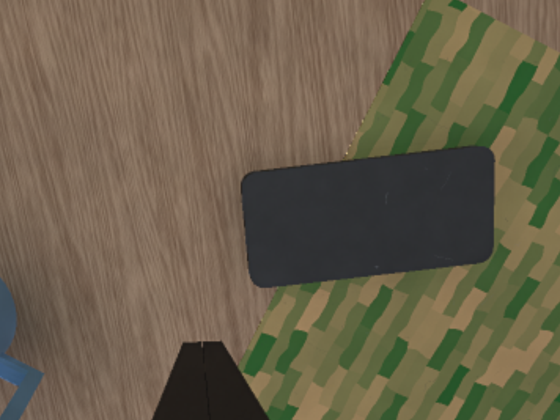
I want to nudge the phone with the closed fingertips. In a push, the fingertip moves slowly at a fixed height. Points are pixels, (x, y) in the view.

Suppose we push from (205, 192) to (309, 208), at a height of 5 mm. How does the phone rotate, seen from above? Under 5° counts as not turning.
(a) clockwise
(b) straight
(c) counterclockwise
b
